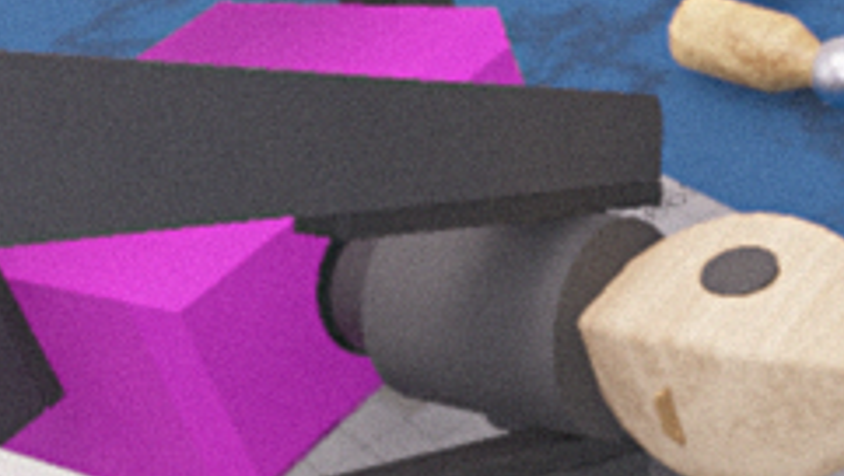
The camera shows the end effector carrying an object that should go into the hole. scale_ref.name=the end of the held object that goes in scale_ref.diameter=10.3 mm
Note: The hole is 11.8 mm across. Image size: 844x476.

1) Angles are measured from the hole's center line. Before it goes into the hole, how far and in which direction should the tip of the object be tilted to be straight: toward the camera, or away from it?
4.8° away from the camera

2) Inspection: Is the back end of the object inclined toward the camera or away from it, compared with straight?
The back end is inclined 4.8° away from the camera.

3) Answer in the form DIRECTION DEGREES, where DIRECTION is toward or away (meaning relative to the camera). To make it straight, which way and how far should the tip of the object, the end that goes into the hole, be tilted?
away 4.8
